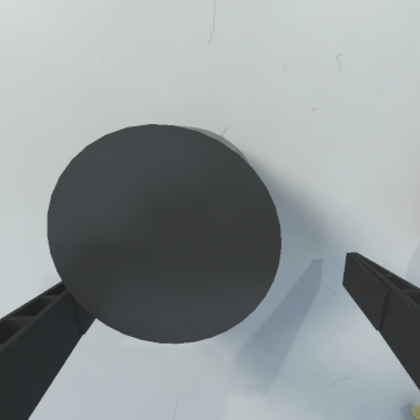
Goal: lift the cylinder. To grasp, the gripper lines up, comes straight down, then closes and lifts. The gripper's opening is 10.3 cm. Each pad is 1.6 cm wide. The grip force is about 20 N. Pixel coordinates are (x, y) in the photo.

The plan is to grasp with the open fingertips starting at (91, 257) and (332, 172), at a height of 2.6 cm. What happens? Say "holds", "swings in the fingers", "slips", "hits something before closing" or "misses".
holds
